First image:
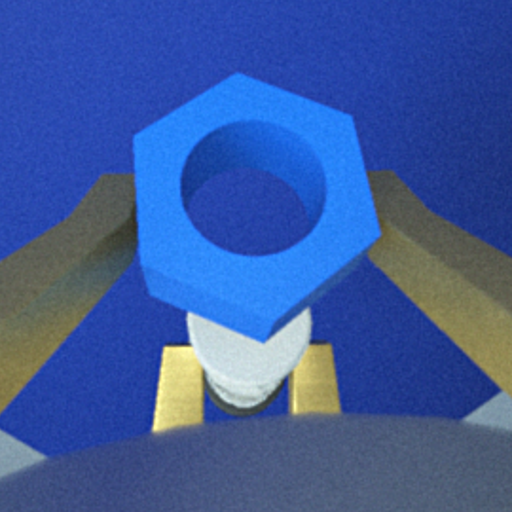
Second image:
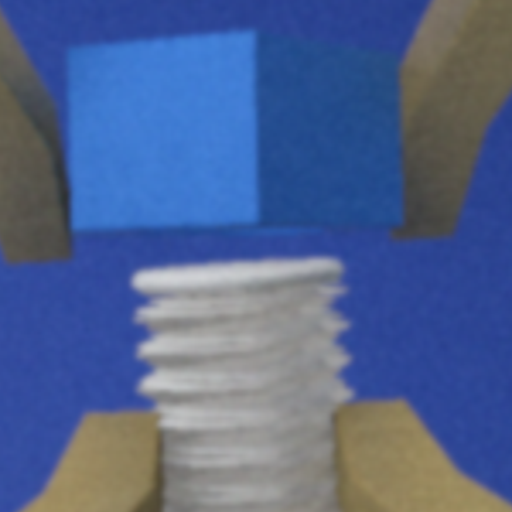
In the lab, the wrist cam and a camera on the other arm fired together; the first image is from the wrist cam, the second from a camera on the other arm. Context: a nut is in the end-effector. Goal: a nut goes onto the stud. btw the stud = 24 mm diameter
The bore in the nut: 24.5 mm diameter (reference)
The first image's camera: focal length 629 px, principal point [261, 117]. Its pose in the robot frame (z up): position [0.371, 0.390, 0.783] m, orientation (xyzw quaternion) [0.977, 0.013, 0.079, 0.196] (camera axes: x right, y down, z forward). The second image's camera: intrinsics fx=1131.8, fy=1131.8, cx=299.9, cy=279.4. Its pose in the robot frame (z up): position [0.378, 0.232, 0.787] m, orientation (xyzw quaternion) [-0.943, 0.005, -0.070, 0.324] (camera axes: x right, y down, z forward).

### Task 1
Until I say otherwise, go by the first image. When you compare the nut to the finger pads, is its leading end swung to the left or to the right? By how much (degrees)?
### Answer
Left, 2.4 deg

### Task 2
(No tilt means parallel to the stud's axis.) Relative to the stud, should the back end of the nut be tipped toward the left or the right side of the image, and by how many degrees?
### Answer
Toward the left side, 2.3 degrees

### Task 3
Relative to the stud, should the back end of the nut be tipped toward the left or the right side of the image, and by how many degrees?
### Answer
Toward the left side, 2.3 degrees

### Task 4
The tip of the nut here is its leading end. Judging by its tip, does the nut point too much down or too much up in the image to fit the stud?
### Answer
down

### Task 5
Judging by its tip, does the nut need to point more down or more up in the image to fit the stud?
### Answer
up

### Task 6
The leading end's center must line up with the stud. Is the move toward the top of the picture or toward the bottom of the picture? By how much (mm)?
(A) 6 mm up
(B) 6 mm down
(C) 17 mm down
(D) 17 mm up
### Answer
C

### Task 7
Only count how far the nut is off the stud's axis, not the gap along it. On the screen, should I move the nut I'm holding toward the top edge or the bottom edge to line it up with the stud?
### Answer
bottom

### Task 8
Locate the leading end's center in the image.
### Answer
[246, 225]

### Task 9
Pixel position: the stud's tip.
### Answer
[250, 319]

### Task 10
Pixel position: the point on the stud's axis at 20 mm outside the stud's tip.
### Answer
[253, 298]

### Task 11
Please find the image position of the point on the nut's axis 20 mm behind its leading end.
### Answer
[253, 185]

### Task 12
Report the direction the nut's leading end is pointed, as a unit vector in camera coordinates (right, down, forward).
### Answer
[-0.08, 0.49, 0.87]

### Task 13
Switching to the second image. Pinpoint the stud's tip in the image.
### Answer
[238, 266]

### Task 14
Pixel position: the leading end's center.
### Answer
[229, 232]

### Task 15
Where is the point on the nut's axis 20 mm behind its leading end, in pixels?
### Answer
[225, 71]

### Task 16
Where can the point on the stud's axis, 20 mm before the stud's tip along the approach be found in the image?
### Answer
[227, 84]

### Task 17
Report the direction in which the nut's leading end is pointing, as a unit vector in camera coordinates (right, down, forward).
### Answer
[0.02, 1.00, 0.01]

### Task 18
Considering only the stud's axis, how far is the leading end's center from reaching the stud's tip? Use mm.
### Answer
4 mm

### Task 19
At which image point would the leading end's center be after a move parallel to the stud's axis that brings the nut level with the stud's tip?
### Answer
[231, 261]

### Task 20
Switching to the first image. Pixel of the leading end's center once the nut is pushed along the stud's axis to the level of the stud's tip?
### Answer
[246, 231]
